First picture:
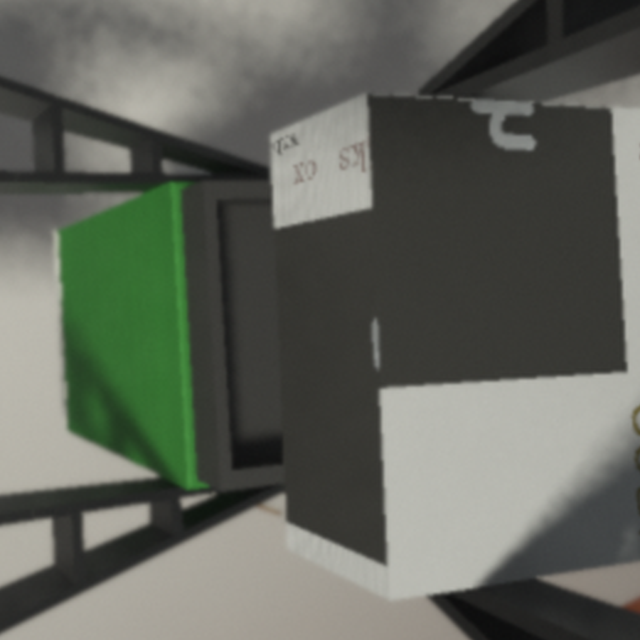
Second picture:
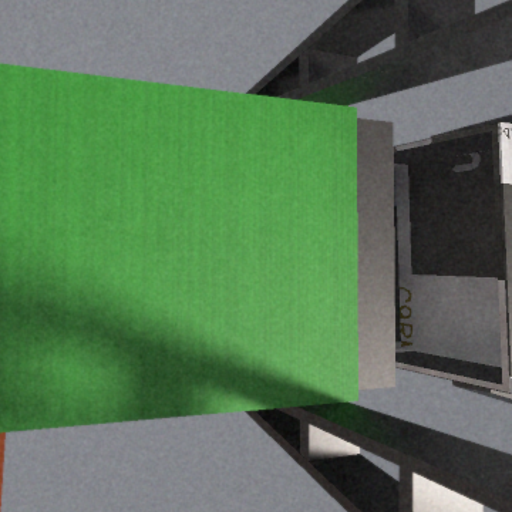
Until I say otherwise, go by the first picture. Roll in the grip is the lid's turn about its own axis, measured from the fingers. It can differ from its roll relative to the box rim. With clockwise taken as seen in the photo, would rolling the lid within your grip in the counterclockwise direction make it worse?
Yes

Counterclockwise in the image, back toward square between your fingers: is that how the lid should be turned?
No

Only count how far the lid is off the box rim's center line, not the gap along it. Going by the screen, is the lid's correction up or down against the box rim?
The correction is up on the screen.
